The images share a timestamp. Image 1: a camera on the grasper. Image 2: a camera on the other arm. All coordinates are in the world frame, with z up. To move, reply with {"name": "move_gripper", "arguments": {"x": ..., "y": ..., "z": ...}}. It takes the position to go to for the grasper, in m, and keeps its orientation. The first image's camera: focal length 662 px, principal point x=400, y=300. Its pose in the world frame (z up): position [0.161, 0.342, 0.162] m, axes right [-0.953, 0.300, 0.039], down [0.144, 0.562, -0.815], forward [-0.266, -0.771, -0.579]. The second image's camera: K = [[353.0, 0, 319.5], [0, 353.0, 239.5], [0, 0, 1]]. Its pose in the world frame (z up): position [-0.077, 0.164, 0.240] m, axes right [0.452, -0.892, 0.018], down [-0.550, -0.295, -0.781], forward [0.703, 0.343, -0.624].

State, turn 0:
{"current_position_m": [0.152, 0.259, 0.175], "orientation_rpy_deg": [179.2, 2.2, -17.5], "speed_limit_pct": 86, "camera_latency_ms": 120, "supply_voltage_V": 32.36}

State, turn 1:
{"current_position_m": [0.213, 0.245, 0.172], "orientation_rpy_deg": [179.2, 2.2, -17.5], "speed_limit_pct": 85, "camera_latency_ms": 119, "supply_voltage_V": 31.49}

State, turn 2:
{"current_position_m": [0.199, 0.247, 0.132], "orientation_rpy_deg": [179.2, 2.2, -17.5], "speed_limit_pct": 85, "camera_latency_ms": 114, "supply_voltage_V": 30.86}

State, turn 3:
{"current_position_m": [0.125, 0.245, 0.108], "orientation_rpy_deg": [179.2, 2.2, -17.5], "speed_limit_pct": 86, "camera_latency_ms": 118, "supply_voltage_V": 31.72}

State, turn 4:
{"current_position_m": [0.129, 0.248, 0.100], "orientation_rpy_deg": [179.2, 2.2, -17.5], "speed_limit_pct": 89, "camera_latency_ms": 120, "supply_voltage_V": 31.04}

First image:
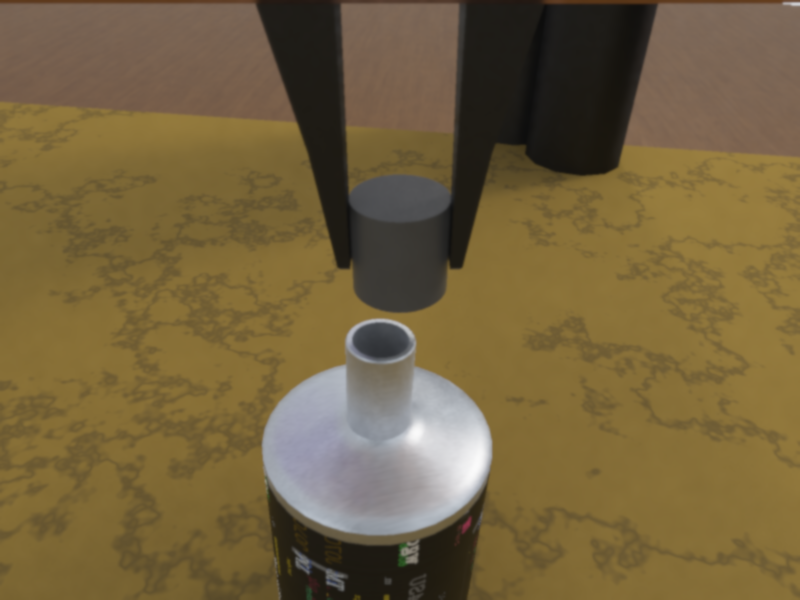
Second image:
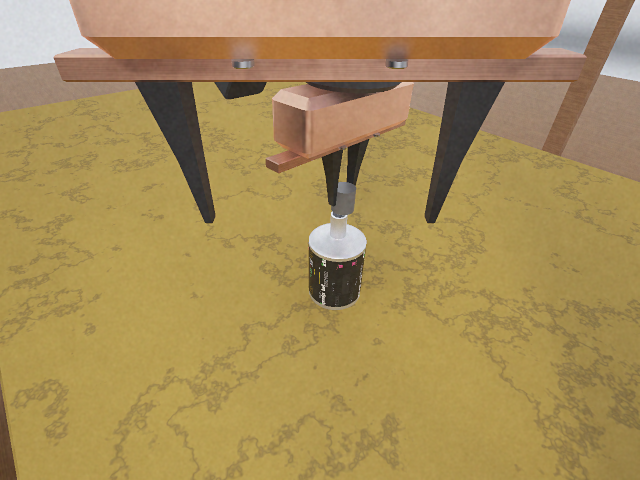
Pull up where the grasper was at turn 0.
[0.152, 0.259, 0.175]

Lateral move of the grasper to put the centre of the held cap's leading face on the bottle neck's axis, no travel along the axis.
{"name": "move_gripper", "arguments": {"x": 0.134, "y": 0.252, "z": 0.100}}

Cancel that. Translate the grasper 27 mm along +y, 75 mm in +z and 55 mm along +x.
{"name": "move_gripper", "arguments": {"x": 0.184, "y": 0.275, "z": 0.175}}
